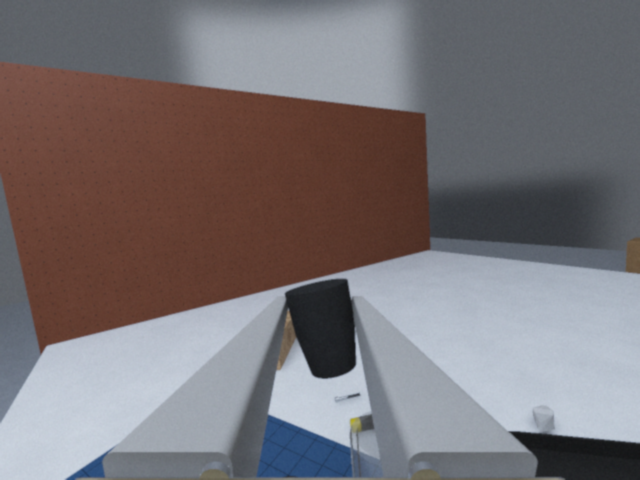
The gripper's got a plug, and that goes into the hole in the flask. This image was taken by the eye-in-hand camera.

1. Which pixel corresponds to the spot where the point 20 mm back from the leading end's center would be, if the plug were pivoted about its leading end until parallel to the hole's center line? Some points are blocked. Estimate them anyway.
(330, 328)
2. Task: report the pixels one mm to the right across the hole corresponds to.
2.0
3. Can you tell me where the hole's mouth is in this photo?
(386, 434)
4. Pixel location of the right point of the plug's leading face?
(356, 363)
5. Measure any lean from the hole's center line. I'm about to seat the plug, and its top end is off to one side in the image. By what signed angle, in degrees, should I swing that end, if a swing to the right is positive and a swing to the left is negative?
8°
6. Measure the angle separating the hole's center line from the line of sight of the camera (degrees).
49
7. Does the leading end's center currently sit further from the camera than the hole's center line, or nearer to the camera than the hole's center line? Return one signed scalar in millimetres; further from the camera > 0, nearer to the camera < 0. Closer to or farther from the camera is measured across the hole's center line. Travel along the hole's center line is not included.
-3.3
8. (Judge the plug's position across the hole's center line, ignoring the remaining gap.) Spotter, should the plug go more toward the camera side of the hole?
No
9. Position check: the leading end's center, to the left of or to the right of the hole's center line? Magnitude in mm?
23.5 mm left
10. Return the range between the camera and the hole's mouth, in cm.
18.6 cm
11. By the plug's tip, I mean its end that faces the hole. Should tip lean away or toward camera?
away
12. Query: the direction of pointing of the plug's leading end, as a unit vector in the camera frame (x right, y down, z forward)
[0.21, 0.98, -0.01]
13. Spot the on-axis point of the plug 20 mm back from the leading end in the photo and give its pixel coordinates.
(325, 327)
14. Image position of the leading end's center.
(333, 367)
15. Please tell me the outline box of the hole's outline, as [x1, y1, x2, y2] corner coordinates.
[356, 413, 417, 460]
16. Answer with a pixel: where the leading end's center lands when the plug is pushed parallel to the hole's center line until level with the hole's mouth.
(339, 440)
